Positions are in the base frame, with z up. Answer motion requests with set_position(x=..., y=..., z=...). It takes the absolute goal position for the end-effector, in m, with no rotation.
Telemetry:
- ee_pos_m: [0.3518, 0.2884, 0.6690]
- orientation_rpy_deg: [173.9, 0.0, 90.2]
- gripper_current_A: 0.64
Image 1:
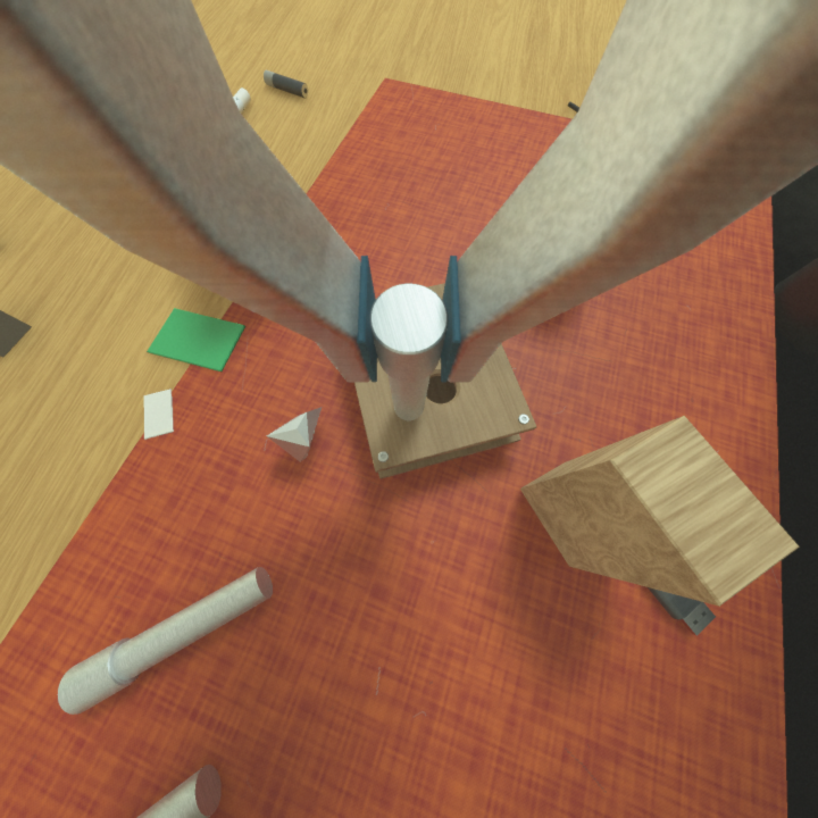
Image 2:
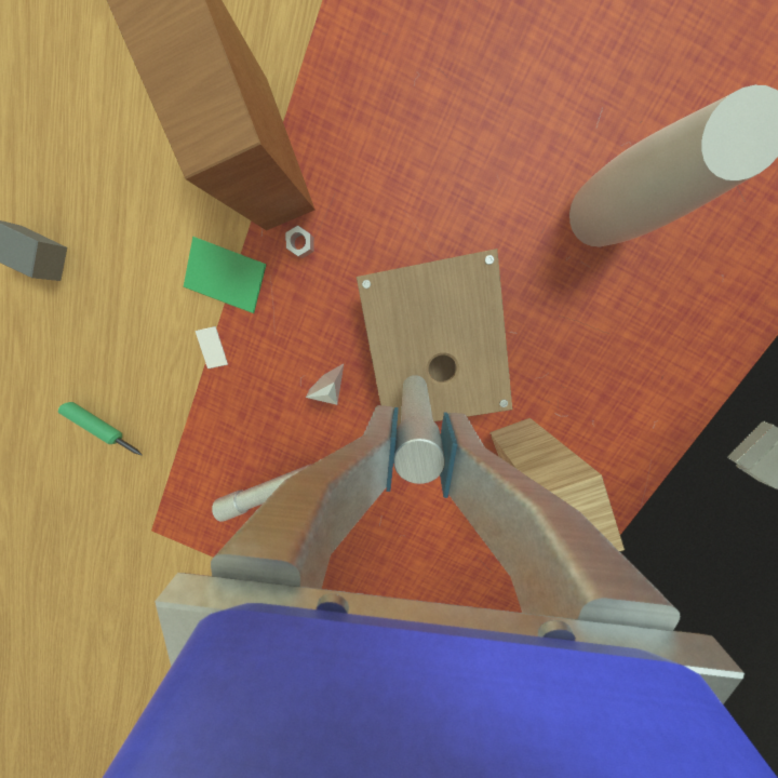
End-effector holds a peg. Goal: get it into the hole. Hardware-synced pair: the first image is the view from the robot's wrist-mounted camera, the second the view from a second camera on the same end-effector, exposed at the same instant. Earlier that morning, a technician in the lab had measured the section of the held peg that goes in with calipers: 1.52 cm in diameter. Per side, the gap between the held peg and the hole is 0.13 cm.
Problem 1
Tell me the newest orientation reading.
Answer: [173.9, 0.0, 90.2]
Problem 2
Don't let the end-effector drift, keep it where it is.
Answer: set_position(x=0.3518, y=0.2884, z=0.6690)
